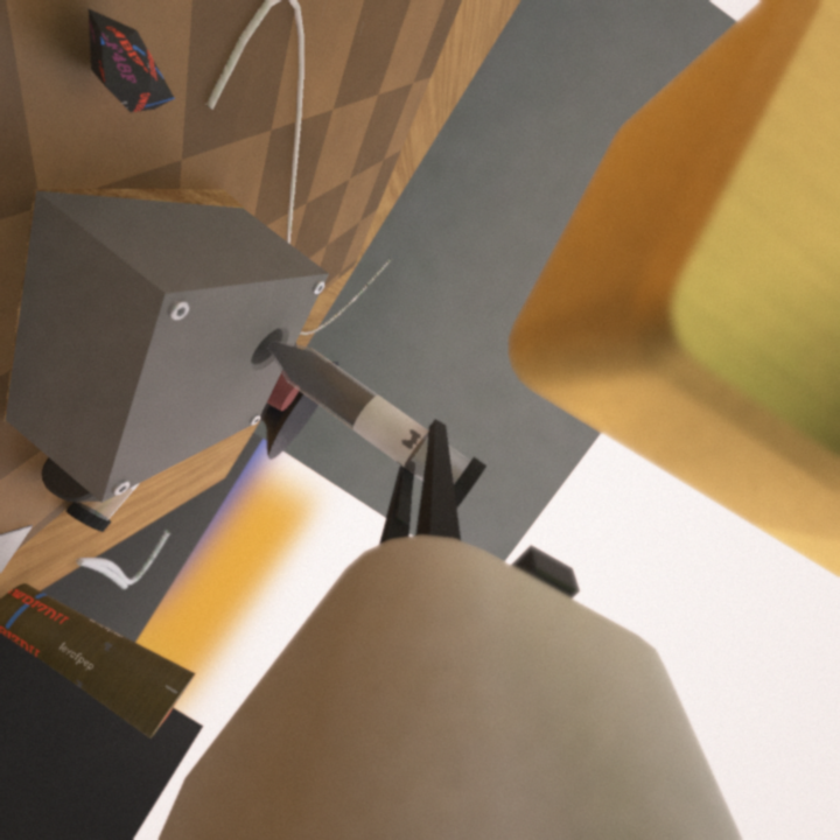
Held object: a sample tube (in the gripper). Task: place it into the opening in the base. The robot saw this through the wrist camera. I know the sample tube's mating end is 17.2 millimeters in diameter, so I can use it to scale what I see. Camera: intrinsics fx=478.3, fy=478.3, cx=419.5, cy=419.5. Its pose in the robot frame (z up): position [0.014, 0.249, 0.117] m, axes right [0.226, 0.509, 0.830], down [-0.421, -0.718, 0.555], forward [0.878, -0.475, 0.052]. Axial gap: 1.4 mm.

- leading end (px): (271, 344)
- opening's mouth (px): (270, 349)
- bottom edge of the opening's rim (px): (255, 366)
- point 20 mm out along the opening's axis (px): (306, 377)
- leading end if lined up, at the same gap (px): (272, 351)
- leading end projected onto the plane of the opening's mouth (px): (269, 342)
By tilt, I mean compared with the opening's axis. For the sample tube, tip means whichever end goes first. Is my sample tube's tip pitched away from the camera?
Yes.
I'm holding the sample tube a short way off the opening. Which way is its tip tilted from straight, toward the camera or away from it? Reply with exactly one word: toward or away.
away
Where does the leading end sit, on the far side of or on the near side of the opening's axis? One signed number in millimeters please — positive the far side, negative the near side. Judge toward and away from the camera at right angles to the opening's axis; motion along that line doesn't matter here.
-5.1
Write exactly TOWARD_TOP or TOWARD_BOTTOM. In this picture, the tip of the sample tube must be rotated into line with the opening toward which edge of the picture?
TOWARD_TOP
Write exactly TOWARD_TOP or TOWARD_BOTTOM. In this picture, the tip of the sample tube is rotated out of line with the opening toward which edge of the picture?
TOWARD_BOTTOM
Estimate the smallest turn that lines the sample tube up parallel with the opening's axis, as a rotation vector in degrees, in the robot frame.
[4, 1, 1]
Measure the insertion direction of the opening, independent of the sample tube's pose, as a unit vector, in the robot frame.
[0.15, 0.00, -0.99]
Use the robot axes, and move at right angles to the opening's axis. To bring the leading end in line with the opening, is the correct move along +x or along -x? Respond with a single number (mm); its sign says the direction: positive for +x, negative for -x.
+3.3
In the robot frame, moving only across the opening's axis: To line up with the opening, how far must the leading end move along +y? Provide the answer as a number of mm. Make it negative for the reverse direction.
-4.3
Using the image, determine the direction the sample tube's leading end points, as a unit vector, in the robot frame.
[0.18, -0.06, -0.98]
